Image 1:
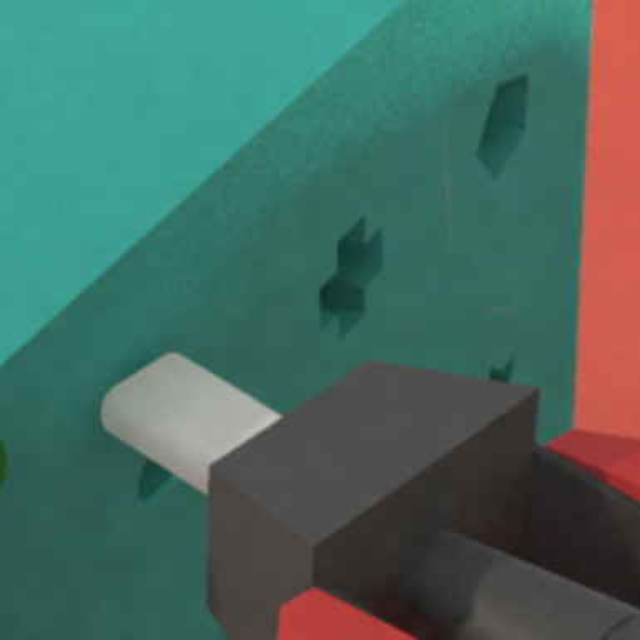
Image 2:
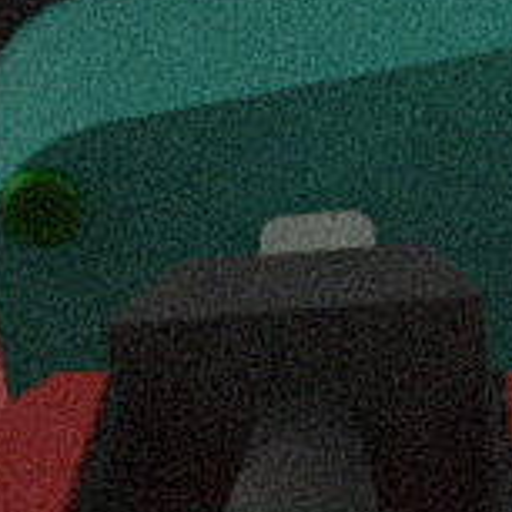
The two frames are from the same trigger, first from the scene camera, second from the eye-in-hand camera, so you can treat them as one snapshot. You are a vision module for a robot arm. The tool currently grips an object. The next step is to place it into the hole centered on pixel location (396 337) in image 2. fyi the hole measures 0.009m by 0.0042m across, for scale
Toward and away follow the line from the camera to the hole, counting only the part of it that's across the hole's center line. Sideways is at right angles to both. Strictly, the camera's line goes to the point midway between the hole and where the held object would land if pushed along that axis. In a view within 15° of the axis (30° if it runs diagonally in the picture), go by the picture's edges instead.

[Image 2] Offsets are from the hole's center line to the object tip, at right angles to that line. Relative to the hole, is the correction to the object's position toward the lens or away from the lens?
Away from the lens

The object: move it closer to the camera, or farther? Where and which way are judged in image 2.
Farther

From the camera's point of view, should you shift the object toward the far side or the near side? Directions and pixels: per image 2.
The far side

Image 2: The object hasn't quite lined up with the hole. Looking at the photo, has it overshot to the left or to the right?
It has overshot to the left.

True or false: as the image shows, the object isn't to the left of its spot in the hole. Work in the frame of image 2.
False

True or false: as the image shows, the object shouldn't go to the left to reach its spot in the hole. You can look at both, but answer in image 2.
True

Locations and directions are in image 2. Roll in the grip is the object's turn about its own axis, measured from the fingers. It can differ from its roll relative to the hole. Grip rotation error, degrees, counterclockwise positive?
+5.3°

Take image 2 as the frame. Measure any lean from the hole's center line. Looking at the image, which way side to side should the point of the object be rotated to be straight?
Left

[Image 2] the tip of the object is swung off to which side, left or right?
right
